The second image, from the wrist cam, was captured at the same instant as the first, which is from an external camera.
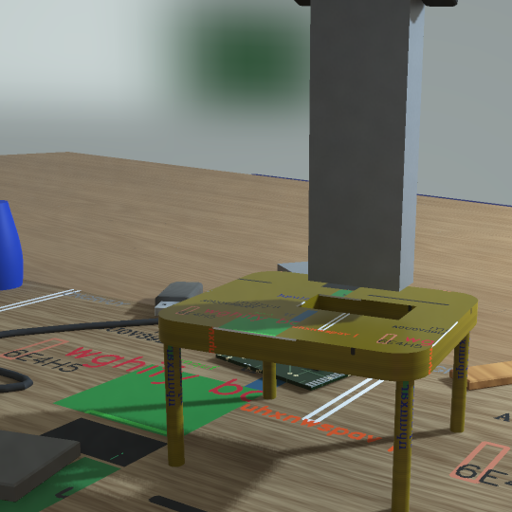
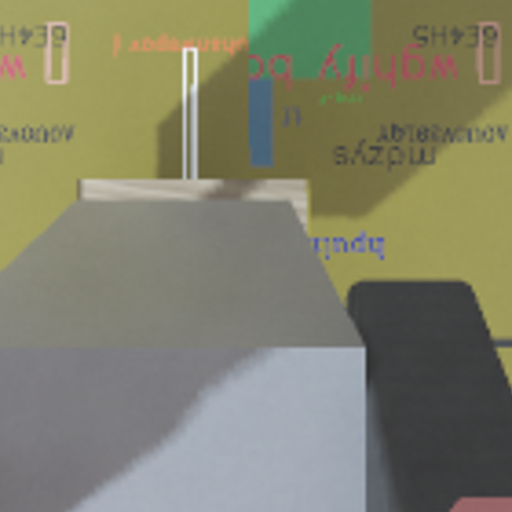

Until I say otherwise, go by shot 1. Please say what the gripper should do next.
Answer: It's lined up and straight, so slide it straight in.
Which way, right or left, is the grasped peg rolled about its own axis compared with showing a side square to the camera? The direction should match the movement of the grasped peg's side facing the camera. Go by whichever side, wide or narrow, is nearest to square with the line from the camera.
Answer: left
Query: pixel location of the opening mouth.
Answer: [356, 306]
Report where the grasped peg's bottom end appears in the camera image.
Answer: [360, 281]
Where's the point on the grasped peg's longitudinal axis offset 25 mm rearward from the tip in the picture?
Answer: [362, 201]
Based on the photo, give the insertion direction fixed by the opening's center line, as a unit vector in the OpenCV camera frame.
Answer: [-0.03, 0.97, 0.25]
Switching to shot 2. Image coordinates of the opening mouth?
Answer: [193, 239]
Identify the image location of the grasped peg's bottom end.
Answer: [183, 246]
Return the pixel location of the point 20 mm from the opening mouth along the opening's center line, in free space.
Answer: [190, 258]
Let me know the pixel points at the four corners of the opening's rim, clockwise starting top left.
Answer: [76, 179], [309, 179], [310, 299], [75, 299]
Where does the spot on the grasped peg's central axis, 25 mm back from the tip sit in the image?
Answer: [177, 274]
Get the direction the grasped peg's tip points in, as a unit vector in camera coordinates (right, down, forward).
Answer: [0.00, 0.07, 1.00]
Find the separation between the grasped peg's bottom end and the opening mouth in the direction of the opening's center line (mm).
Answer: 8.2
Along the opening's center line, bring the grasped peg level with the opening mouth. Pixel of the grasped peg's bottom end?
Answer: [184, 239]
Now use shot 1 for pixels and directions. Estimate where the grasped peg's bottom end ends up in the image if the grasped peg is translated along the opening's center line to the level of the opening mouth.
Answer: [360, 306]
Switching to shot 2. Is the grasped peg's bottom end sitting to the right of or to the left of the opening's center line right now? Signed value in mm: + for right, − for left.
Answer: -1.2
